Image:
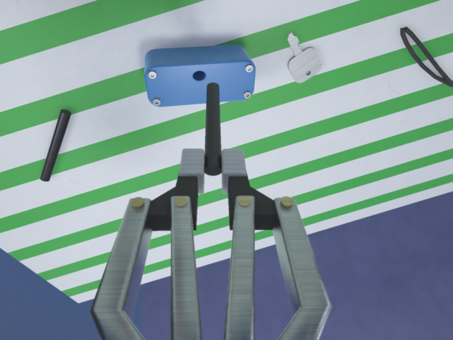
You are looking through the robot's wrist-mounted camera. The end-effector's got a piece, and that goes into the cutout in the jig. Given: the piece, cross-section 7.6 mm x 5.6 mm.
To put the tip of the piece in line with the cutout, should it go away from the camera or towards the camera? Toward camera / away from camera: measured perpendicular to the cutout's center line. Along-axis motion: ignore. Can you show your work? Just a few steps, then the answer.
Tip at (213, 86), cutout at (199, 76)
Gap along the axis ≈ 26.4 mm
Pushed straight in, it lands at (206, 68)
Its miss has a component of 5.0 px towards the camera
Scale that way ≈ 1.43 px/mm
Offset = 5.0 / 1.43 = 3.5 mm
Answer: Away
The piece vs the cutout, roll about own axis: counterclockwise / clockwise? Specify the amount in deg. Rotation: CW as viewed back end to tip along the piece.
1 deg clockwise
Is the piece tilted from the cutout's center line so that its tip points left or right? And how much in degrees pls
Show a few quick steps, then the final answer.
Tip at (213, 86)
50 mm back along its center line: (213, 136)
If it were straight, that would be at (229, 134)
The difference has a component of 16.0 px left
At about 2.09 px/mm, that's 16.0 / 2.09 = 7.7 mm
Its back end leans asin(7.7 / 50) = 9° that way, so its tip points right
Answer: 9 deg right
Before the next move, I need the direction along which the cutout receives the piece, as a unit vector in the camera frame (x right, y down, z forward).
[-0.19, -0.66, 0.73]
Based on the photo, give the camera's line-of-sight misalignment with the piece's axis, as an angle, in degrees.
27
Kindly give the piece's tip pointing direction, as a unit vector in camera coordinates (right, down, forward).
[-0.03, -0.67, 0.74]
